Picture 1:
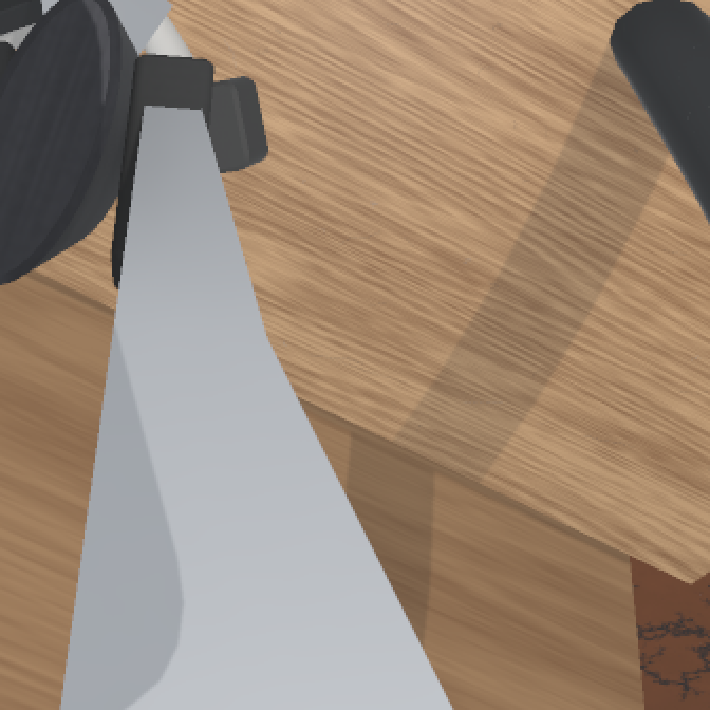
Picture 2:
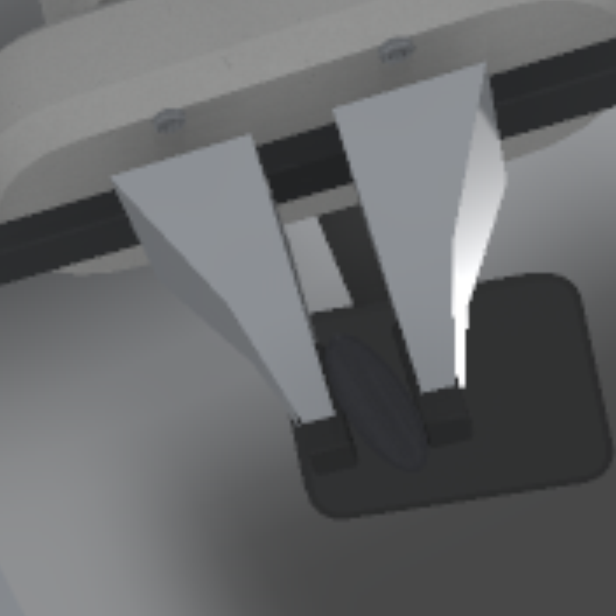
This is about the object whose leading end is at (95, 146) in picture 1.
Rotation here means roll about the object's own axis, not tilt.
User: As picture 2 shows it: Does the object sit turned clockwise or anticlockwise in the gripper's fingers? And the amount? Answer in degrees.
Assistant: Anticlockwise, 14 degrees
